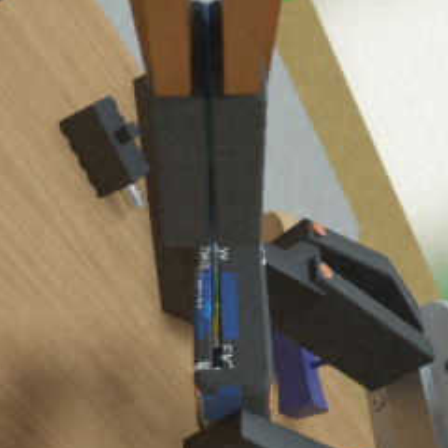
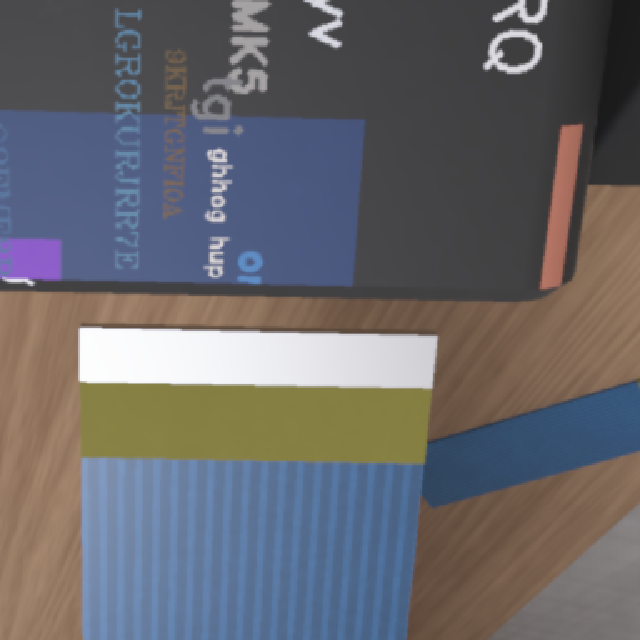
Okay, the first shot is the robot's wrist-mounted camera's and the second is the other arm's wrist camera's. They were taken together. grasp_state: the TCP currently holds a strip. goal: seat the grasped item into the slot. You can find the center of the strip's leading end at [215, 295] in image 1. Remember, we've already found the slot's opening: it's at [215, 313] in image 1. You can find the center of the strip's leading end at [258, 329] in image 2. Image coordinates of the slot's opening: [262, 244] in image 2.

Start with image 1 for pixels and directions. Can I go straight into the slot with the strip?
Yes. It's lined up and straight, so push it straight in.
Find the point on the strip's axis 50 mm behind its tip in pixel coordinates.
[208, 96]
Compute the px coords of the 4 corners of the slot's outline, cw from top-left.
[210, 266], [219, 266], [222, 367], [211, 367]
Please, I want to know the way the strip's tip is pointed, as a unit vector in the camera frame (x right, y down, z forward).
[0.02, 0.66, 0.75]
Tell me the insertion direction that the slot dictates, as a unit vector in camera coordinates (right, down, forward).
[0.02, 0.66, 0.75]
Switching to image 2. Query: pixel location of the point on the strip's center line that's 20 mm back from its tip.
[247, 575]
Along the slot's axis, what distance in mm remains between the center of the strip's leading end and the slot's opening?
6.2 mm
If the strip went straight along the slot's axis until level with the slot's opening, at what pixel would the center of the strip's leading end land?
[262, 244]
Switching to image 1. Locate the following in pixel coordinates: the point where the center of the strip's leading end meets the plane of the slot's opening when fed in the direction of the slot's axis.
[215, 313]
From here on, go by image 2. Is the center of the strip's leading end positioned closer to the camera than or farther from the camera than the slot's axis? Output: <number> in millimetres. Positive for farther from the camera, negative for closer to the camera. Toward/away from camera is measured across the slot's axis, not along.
0.0
